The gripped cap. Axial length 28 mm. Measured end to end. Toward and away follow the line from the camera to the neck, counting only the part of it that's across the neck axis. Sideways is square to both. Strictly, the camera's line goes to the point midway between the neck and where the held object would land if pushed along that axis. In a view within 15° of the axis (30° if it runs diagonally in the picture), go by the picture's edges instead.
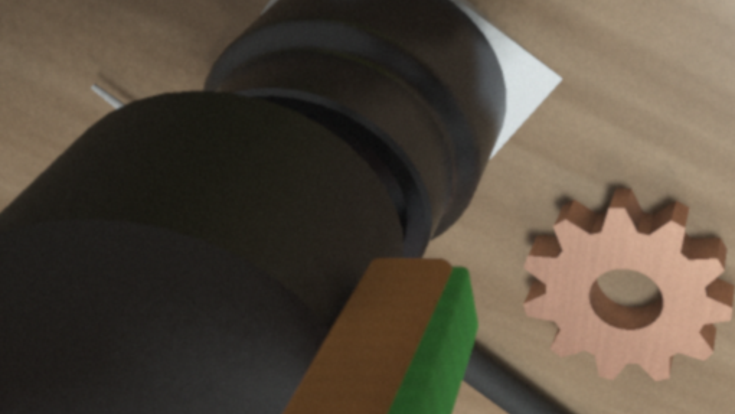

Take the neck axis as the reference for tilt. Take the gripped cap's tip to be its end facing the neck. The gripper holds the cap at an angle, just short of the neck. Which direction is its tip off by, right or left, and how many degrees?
Left, 3.4 degrees
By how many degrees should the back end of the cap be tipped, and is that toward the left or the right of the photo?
3.4°, toward the left.
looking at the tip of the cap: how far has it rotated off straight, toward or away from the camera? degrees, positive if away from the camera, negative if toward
+4.9°
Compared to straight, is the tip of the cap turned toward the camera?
No
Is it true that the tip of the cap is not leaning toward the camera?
Yes
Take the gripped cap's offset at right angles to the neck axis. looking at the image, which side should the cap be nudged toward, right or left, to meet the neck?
right
